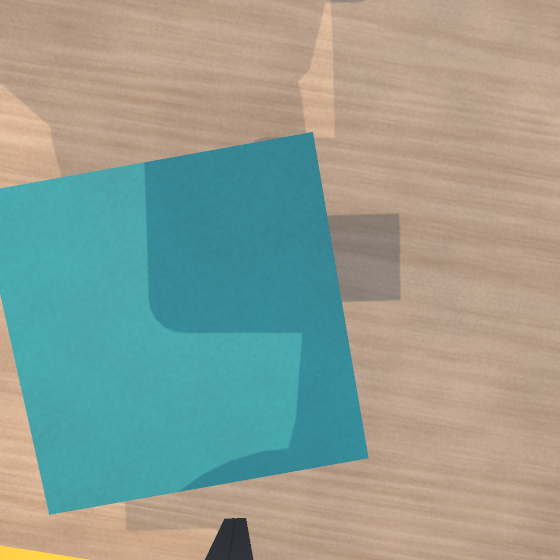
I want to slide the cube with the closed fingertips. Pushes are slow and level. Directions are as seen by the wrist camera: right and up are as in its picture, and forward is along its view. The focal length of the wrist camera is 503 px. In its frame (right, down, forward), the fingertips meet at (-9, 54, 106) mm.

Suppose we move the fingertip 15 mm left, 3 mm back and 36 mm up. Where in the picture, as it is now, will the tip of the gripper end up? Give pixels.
(160, 365)

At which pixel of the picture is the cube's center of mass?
(201, 307)

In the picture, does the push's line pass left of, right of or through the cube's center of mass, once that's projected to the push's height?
Left of it

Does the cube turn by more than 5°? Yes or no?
Yes
